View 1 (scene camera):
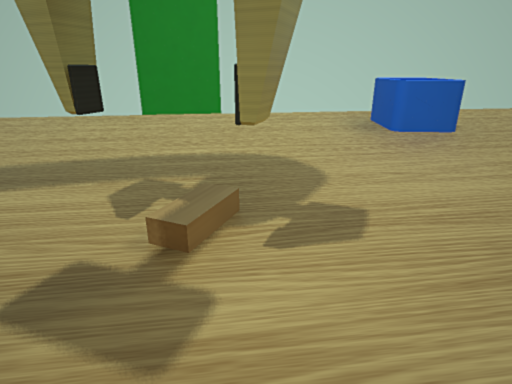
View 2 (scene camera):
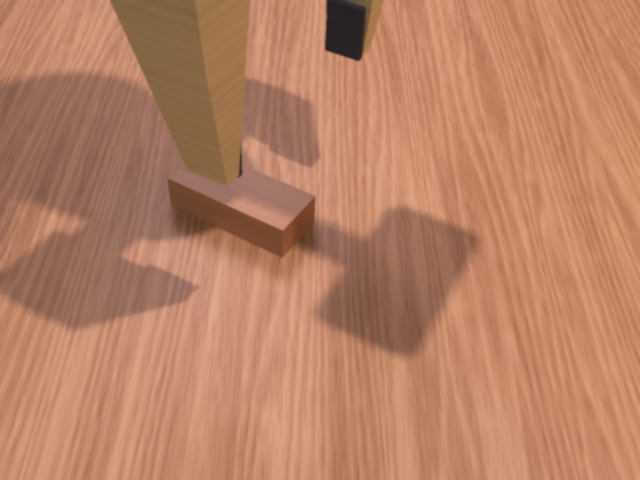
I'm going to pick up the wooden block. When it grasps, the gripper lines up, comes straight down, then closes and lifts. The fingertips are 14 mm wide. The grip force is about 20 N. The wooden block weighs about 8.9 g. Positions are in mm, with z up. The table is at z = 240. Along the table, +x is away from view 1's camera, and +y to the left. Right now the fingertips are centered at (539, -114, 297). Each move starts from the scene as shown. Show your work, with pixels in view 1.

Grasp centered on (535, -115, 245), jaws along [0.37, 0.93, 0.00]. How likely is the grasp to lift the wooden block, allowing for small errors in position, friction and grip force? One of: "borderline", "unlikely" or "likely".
Open fingertips: (109, 224) and (246, 252)
Their height above the table: 5 mm
Way in: clear.
The fingers overlap it by 9 mm from their tips.
Width at the pads: 21 mm
Once gripped, the pads press on it head-on.
Weight: about 8.9 g
Center of mass: (197, 213), 22 mm horizontally from the middle of where it's gripped
The pads can hold that.
Answer: likely

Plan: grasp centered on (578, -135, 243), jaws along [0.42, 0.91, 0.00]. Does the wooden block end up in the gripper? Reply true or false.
Open fingertips: (173, 193) and (284, 214)
Their height above the table: 3 mm
Way in: clear.
The fingers overlap it by 10 mm from their tips.
Width at the pads: 21 mm
Once gripped, the pads press on it head-on.
Weight: about 8.9 g
Center of mass: (197, 213), 23 mm horizontally from the middle of where it's gripped
The pads can hold that.
Answer: true

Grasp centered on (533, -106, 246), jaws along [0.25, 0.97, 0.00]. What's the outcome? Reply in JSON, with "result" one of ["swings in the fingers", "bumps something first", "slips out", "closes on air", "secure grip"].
Open fingertips: (79, 227) and (226, 246)
Their height above the table: 6 mm
Way in: clear.
The fingers overlap it by 7 mm from their tips.
They meet a corner or a slope.
That's too steep for friction to hold.
Answer: {"result": "slips out"}

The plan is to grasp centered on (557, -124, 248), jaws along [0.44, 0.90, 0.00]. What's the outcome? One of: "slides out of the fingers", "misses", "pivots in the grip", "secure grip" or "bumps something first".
Open fingertips: (145, 200) and (264, 225)
Their height above the table: 8 mm
Way in: clear.
The fingers overlap it by 6 mm from their tips.
Width at the pads: 21 mm
Once gripped, the pads press on it head-on.
Weight: about 8.9 g
Center of mass: (197, 213), 1 mm horizontally from the middle of where it's gripped
The pads can hold that.
Answer: secure grip

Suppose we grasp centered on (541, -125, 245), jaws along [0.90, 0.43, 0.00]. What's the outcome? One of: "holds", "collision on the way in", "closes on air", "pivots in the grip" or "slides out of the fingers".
Open fingertips: (177, 204) and (223, 271)
Their height above the table: 5 mm
Way in: clear.
The fingers overlap it by 8 mm from their tips.
Width at the pads: 32 mm
Once gripped, the pads press on it head-on.
Weight: about 8.9 g
Center of mass: (197, 213), 8 mm horizontally from the middle of where it's gripped
The pads can hold that.
Answer: holds
